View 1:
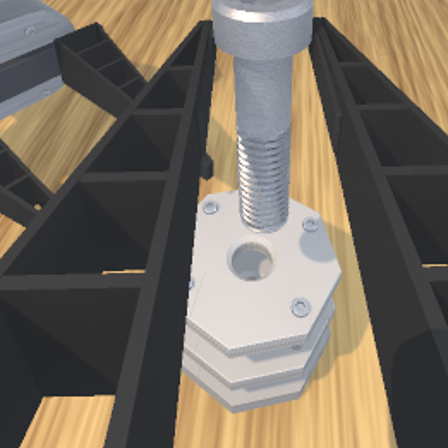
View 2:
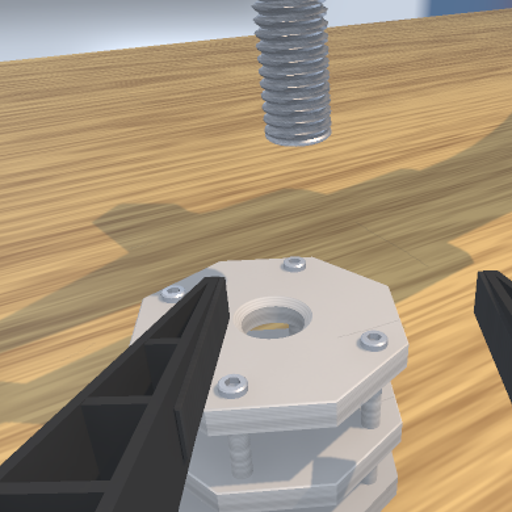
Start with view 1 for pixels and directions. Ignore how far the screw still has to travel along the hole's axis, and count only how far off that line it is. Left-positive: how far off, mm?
-4 mm
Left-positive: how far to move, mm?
4 mm
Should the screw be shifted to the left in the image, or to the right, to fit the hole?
It should be shifted to the left.
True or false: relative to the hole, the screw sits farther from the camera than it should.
False
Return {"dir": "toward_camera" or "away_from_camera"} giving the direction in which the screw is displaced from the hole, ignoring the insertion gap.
{"dir": "toward_camera"}
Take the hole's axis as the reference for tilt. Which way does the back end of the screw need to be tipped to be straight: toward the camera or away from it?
The back end needs to be tipped toward the camera.
